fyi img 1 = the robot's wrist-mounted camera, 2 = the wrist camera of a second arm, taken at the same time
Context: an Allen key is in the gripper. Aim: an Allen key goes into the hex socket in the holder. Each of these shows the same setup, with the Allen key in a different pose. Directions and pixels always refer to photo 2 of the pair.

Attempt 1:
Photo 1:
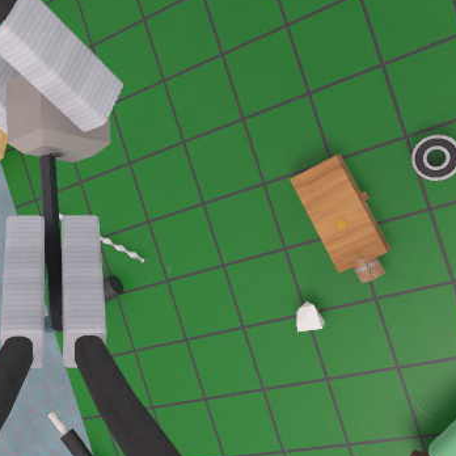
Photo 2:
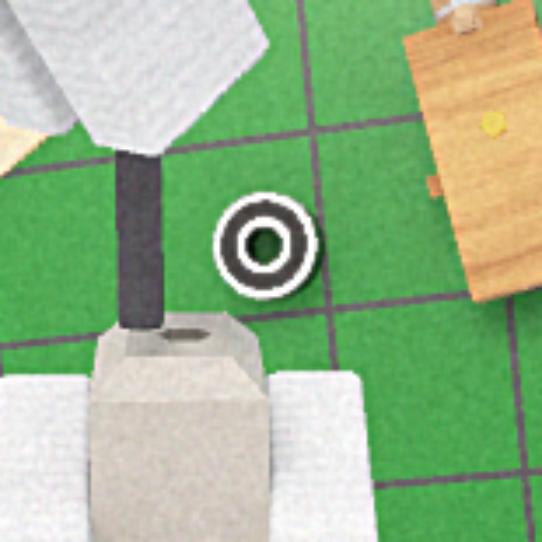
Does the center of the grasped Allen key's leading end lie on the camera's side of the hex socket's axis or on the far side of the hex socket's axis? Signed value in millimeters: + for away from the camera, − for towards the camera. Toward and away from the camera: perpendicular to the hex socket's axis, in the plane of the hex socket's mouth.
-4.9

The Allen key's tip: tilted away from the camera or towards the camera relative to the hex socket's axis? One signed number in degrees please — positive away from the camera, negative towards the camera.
-3

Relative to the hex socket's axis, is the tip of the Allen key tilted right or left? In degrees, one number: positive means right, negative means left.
0
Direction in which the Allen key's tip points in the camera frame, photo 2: [0.00, 0.97, 0.25]

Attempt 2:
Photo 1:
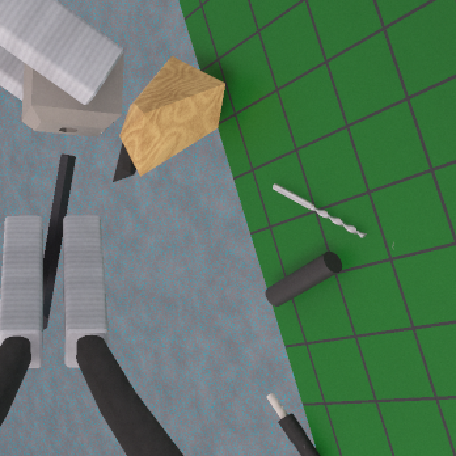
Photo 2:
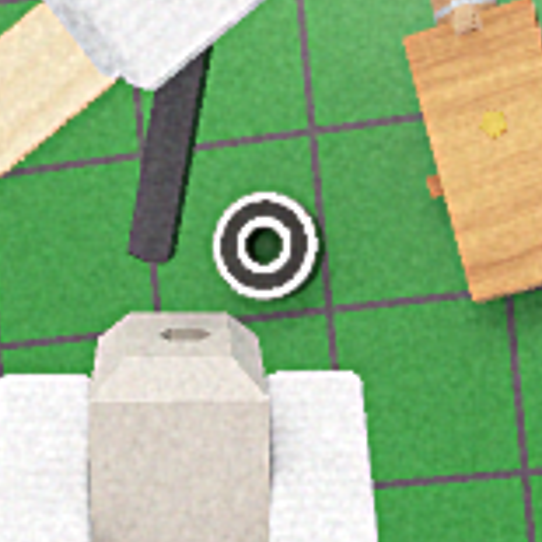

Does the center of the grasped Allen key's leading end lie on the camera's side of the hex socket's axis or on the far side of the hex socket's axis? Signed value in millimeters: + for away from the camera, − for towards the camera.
-0.3

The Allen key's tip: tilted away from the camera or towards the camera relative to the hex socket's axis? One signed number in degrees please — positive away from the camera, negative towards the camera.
5

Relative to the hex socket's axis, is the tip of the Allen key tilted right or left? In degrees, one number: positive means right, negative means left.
-11
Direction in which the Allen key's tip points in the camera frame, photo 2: [-0.18, 0.91, 0.37]

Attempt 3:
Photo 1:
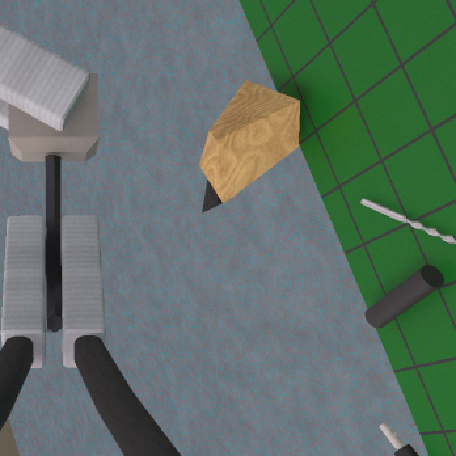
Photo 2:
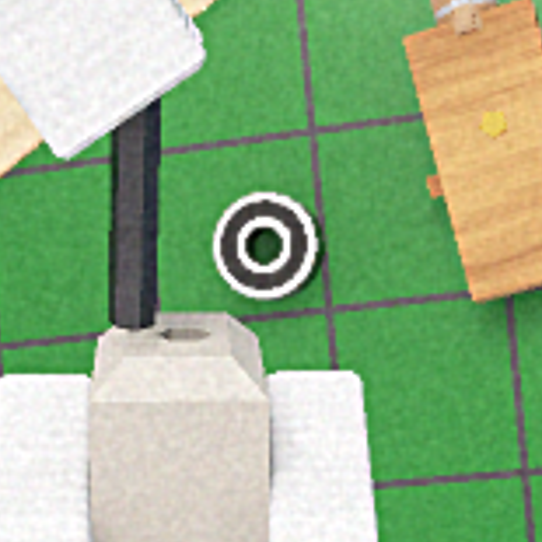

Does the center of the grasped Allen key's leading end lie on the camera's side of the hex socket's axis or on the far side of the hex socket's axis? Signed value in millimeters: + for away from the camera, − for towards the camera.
0.0

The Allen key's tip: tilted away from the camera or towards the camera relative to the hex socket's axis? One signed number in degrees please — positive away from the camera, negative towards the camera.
0

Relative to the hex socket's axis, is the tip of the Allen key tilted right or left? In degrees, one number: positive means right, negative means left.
-2
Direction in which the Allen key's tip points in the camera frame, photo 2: [-0.04, 0.95, 0.30]

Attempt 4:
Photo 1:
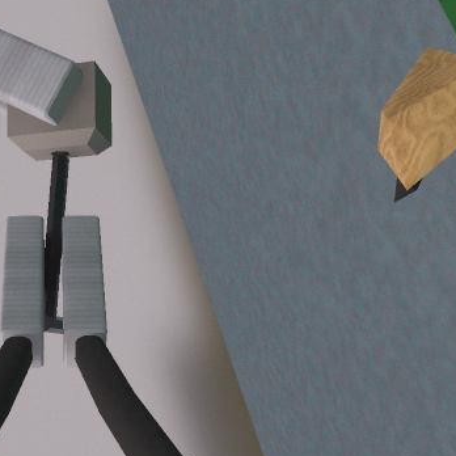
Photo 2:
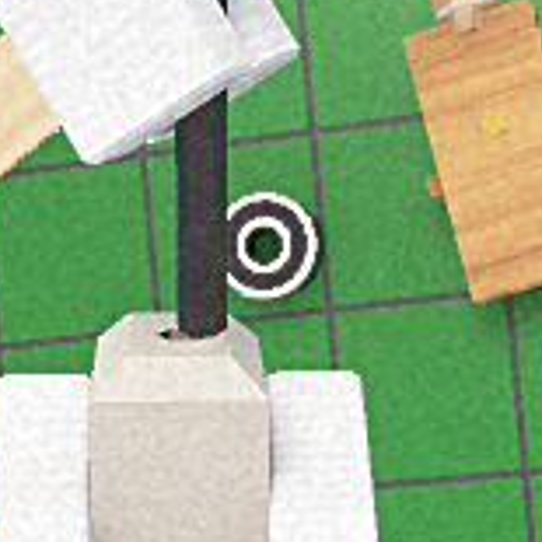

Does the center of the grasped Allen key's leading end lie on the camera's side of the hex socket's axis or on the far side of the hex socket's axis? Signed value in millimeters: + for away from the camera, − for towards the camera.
-0.3

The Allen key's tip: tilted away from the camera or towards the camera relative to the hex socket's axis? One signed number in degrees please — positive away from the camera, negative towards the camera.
5

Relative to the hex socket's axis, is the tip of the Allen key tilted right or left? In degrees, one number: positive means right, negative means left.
0
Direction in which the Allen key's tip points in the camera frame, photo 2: [0.00, 0.92, 0.38]

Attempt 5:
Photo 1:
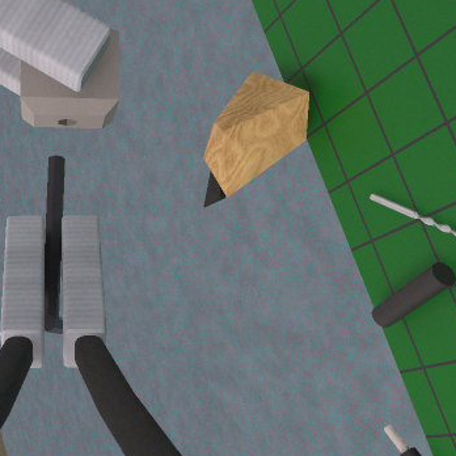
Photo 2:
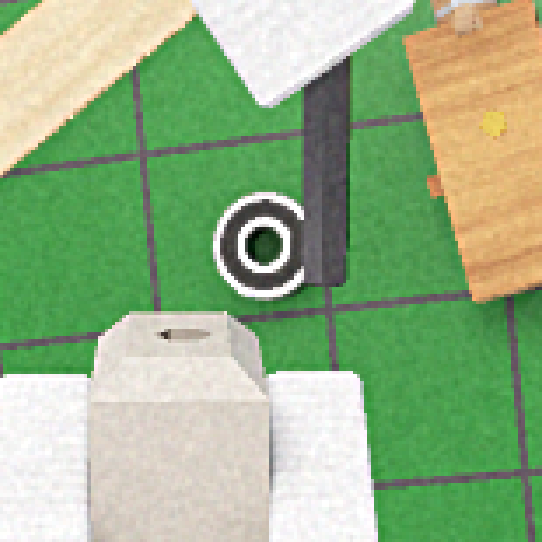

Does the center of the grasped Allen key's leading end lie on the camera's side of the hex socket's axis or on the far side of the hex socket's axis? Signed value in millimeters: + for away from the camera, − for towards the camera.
-1.4

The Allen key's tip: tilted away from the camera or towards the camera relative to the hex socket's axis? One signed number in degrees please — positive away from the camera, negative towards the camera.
2

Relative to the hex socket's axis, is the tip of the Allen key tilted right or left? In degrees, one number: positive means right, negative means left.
0
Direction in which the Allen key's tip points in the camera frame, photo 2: [0.00, 0.95, 0.32]

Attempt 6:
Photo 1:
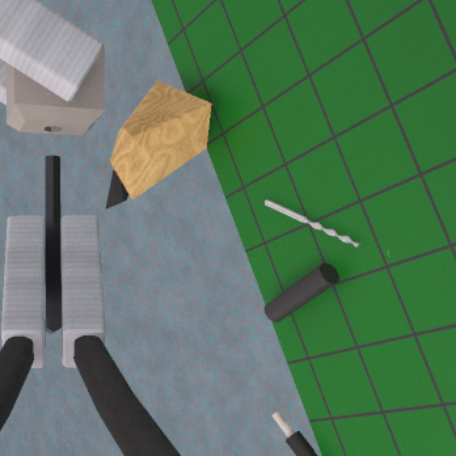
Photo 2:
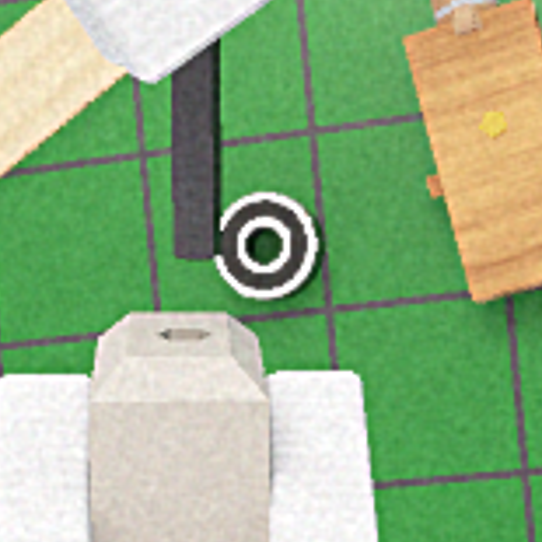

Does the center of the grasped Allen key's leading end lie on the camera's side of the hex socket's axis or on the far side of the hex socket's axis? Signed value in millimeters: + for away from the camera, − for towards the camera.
0.0

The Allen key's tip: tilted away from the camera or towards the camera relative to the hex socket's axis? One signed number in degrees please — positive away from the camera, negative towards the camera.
0

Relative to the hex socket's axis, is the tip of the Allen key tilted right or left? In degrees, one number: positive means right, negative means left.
0
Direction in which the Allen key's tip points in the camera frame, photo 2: [0.00, 0.96, 0.30]
